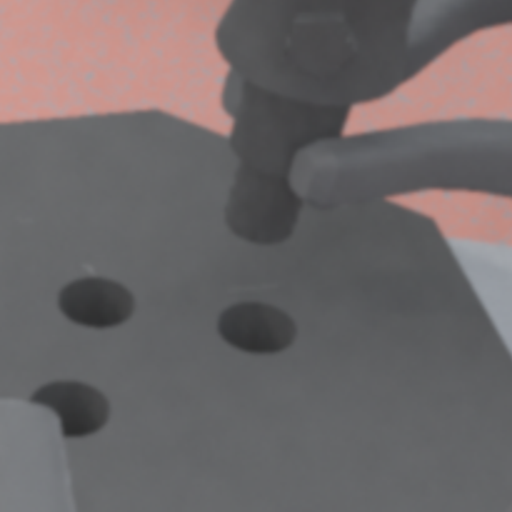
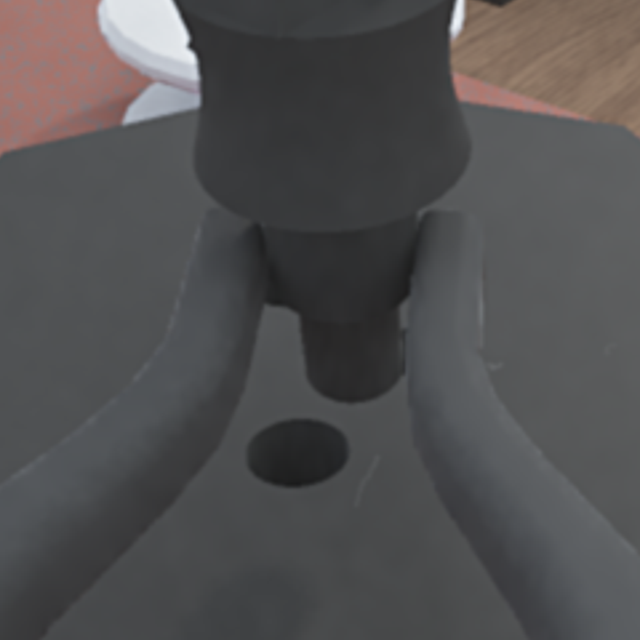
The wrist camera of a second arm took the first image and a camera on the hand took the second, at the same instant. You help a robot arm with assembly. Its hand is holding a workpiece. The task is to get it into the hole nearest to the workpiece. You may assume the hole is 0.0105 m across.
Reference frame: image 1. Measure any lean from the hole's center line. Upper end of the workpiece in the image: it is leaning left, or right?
right
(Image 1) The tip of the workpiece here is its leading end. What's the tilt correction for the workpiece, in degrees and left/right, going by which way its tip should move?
5° right
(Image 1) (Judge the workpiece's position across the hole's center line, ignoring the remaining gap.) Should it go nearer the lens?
Yes
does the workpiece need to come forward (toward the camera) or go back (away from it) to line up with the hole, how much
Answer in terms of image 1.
forward, 6 mm
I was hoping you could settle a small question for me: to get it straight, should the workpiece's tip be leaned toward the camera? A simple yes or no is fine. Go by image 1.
No
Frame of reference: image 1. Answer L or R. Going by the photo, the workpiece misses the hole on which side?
L
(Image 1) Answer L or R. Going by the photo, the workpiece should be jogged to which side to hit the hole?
R
